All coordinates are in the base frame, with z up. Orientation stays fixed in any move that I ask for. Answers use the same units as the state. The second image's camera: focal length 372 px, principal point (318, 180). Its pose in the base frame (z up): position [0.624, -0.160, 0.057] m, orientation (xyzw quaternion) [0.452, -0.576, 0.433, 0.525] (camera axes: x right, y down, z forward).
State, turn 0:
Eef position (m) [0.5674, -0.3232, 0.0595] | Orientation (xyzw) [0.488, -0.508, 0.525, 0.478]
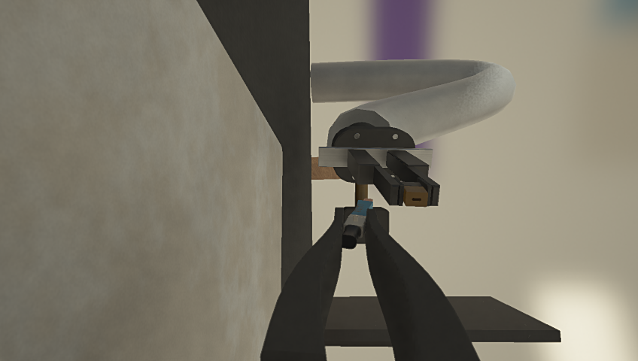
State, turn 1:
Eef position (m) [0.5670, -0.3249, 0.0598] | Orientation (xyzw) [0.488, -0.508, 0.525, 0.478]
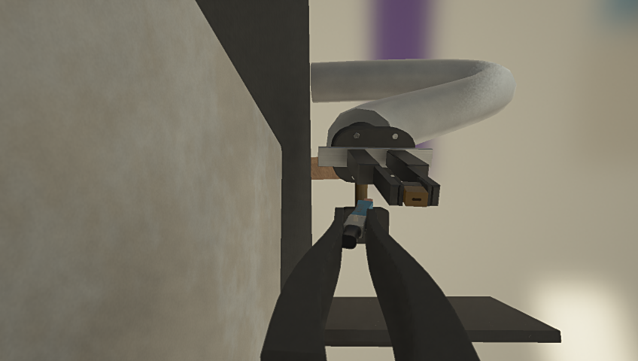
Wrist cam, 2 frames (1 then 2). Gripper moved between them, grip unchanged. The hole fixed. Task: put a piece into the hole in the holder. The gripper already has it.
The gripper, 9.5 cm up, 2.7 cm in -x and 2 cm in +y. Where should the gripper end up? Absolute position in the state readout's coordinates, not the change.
[0.5400, -0.3049, 0.1548]
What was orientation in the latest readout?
[0.488, -0.508, 0.525, 0.478]
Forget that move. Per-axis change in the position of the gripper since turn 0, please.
[-0.0004, -0.0017, 0.0003]
